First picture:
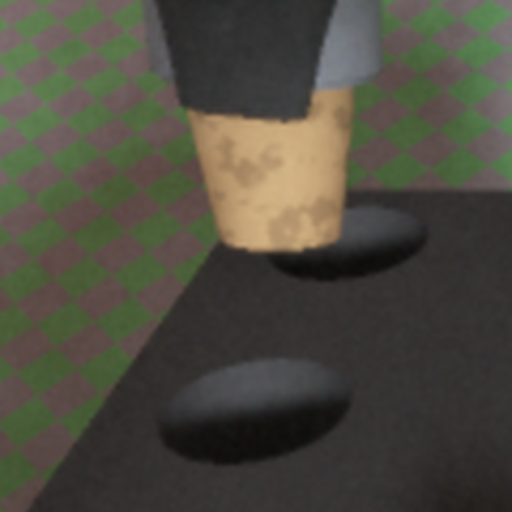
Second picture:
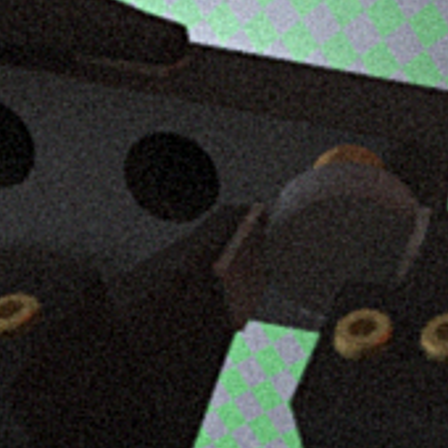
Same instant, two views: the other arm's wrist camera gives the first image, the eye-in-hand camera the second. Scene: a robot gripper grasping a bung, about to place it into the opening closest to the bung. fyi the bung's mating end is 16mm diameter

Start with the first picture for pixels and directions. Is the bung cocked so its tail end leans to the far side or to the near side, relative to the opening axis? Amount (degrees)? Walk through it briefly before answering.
If it were straight, the bung would be seen about 65° from end-on
It's seen about 76° from end-on
Its tail end leans 76 - 65 = 11° to the far side, so its leading end points to the near side
Answer: 11 degrees to the far side
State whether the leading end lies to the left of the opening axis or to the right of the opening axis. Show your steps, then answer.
Leading end at (280, 234), opening at (347, 242)
Gap along the axis ≈ 1.6 mm
Pushed straight in, it lands at (283, 248)
Its miss has a component of 64.4 px left
Scale that way ≈ 9.8 px/mm
Offset = 64.4 / 9.8 = 6.6 mm
Answer: left
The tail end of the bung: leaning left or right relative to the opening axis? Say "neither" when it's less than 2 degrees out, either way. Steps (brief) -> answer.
Leading end at (280, 234)
10 mm back along its center line: (273, 136)
If it were straight, that would be at (259, 142)
The difference has a component of 14.3 px right
At about 10.26 px/mm, that's 14.3 / 10.26 = 1.4 mm
Its tail end leans asin(1.4 / 10) = 8° that way, so its leading end points left
Answer: right
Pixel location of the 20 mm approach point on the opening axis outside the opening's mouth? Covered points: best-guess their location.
(311, 52)
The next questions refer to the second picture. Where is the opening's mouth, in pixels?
(355, 212)
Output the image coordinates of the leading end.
(349, 179)
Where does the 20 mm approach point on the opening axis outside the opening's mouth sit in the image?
(324, 265)
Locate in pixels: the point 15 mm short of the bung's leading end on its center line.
(347, 223)
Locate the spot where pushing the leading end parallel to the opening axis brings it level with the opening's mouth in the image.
(352, 175)
